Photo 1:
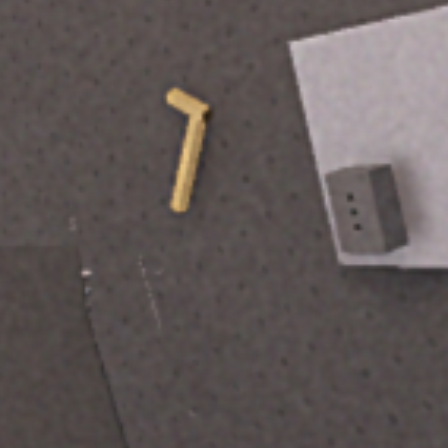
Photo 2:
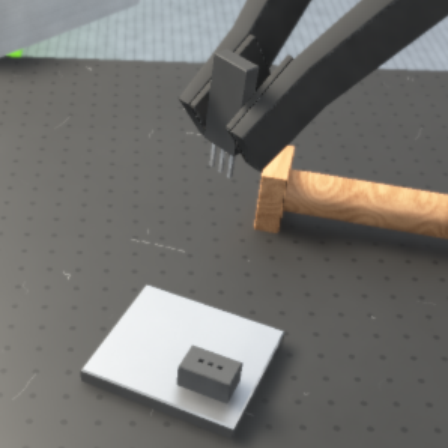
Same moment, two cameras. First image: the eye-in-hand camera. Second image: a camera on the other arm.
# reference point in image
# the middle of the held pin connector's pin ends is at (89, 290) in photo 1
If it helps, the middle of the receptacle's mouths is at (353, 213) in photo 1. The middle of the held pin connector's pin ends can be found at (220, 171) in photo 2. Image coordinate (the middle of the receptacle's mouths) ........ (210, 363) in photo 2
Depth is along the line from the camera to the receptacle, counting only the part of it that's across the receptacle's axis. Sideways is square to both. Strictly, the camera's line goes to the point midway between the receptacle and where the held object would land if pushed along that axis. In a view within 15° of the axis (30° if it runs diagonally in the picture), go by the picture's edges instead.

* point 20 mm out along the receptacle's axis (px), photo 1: (300, 233)
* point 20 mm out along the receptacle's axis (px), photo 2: (216, 321)
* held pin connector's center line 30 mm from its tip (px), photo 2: (234, 73)
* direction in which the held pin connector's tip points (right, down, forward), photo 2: [-0.06, 0.71, 0.70]
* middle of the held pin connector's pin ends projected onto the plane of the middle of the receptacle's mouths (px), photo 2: (198, 365)
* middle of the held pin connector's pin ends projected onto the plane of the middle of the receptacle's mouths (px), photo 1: (340, 199)

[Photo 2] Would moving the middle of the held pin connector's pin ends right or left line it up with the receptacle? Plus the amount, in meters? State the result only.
right, 0.0040 m

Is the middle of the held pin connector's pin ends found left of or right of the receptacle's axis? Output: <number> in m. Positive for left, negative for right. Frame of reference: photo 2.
0.0040

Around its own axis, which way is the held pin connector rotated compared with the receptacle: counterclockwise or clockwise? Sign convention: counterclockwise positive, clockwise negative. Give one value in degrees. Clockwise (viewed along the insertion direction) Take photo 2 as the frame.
-23

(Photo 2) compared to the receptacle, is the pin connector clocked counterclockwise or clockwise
clockwise

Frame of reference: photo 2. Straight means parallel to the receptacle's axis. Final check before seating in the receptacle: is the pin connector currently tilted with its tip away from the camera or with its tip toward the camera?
It is tilted with its tip 2° away from the camera.

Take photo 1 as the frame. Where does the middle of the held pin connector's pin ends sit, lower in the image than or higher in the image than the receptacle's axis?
higher
